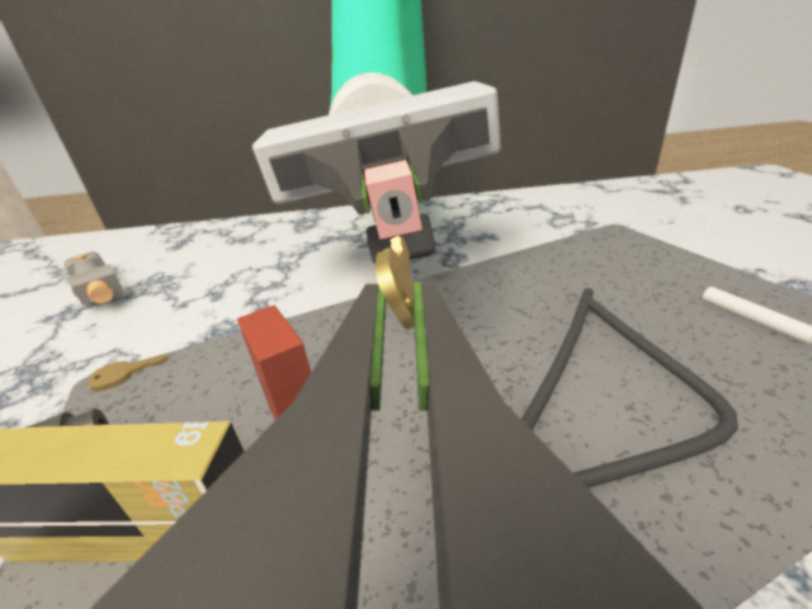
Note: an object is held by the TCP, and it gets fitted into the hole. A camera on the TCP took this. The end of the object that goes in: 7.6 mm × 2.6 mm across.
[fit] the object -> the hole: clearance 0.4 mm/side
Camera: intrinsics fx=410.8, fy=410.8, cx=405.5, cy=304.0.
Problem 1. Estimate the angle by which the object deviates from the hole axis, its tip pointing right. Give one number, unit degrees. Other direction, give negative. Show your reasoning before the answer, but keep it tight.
Tip at (400, 241)
30 mm back along its center line: (400, 290)
If it were straight, that would be at (411, 288)
The difference has a component of 11.1 px left
At about 3.85 px/mm, that's 11.1 / 3.85 = 2.9 mm
Its back end leans asin(2.9 / 30) = 6° that way, so its tip points right
Answer: 6

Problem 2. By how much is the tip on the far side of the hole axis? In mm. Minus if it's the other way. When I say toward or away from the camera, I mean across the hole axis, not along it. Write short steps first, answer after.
Tip at (400, 241), hole at (395, 207)
Gap along the axis ≈ 26.2 mm
Pushed straight in, it lands at (393, 213)
Its miss has a component of 5.0 px away from the camera
Scale that way ≈ 2.58 px/mm
Offset = 5.0 / 2.58 = 1.9 mm
Answer: 1.9

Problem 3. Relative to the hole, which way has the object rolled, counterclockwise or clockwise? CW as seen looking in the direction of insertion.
counterclockwise

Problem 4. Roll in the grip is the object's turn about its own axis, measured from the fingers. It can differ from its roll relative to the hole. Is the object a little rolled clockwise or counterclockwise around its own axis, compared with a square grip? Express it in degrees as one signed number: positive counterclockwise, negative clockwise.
27

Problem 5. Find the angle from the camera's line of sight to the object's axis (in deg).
25 degrees

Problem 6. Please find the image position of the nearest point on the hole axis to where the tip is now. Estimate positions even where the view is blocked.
(401, 235)
